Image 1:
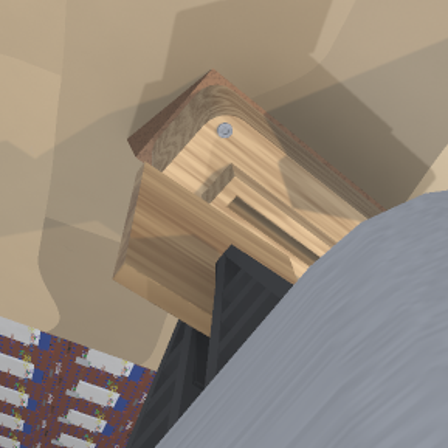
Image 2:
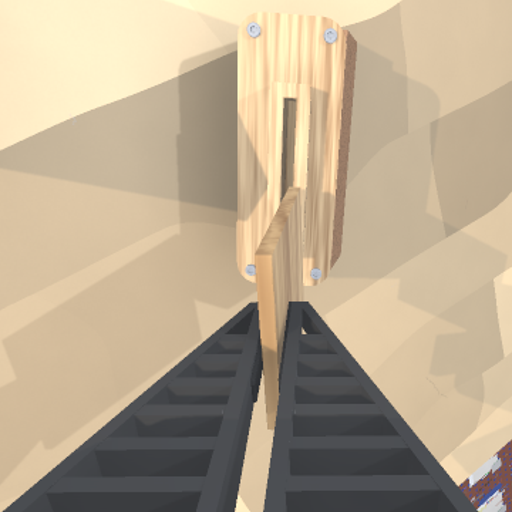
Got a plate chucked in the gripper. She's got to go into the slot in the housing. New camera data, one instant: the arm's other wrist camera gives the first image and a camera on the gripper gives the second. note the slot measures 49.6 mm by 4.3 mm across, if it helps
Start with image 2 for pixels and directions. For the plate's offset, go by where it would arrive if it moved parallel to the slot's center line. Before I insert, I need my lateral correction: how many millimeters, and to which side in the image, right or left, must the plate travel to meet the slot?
3.0 mm, left
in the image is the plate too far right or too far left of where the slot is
too far right
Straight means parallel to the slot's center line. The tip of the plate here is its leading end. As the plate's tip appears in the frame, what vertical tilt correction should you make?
Tip tilted down
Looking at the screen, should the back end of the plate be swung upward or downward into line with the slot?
upward
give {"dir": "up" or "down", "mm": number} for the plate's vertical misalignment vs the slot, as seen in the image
{"dir": "down", "mm": 27.4}
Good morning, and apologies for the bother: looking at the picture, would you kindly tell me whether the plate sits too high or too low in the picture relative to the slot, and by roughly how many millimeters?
Too low, by 27.4 mm
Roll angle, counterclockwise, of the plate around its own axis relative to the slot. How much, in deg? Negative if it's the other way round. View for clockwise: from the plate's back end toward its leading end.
4
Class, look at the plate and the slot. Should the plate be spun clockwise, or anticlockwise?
clockwise
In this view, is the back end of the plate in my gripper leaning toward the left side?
Yes
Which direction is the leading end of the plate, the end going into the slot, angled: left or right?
right
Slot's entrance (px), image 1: x=294, y=247
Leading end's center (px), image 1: x=215, y=216
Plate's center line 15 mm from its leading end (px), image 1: x=218, y=237
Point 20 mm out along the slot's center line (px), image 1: x=309, y=285
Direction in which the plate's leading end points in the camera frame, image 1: [-0.13, -0.28, 0.95]
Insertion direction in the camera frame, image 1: [-0.18, -0.39, 0.91]
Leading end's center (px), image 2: x=297, y=255
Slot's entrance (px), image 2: x=287, y=175
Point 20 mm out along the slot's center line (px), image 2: x=283, y=182
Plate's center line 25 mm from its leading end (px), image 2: x=288, y=284
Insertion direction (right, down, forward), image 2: [-0.02, -0.35, 0.94]
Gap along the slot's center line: 3.9 mm
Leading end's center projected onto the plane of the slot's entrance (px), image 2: x=297, y=252
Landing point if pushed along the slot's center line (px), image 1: x=214, y=209
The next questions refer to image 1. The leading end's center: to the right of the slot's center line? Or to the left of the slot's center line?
Left
